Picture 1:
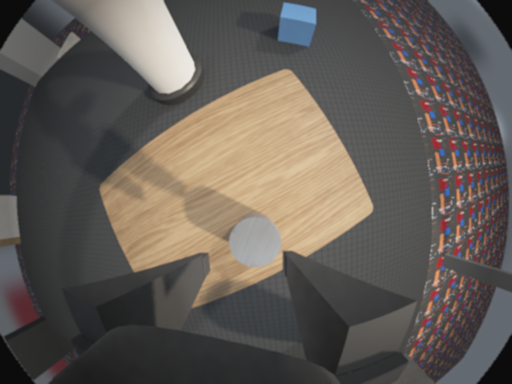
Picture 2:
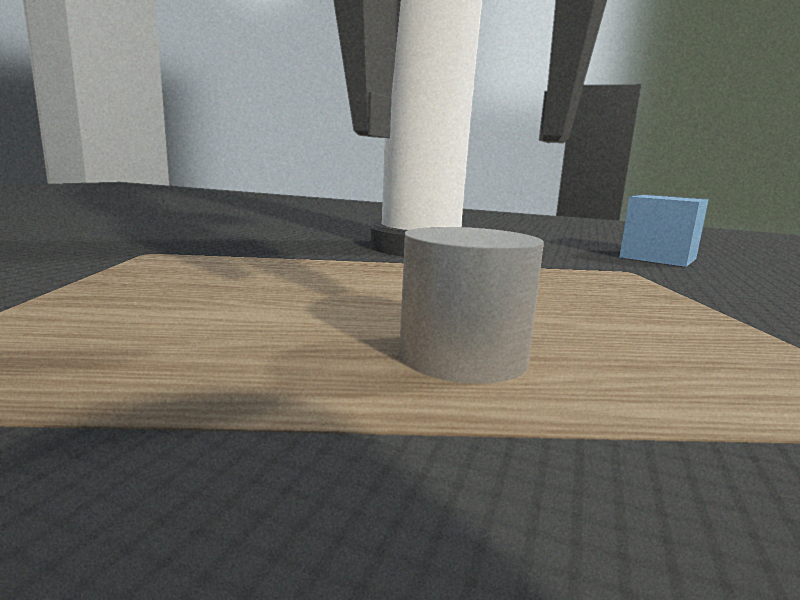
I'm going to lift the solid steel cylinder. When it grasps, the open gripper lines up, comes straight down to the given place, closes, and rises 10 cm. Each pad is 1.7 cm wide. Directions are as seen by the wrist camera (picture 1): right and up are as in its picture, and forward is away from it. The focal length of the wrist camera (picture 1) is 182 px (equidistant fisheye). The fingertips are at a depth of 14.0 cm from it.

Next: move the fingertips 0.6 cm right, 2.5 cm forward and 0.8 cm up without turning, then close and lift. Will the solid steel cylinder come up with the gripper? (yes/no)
no

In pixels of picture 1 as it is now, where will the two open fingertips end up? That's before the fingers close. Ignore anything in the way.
(221, 244) and (285, 242)

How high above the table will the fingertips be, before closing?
5.8 cm
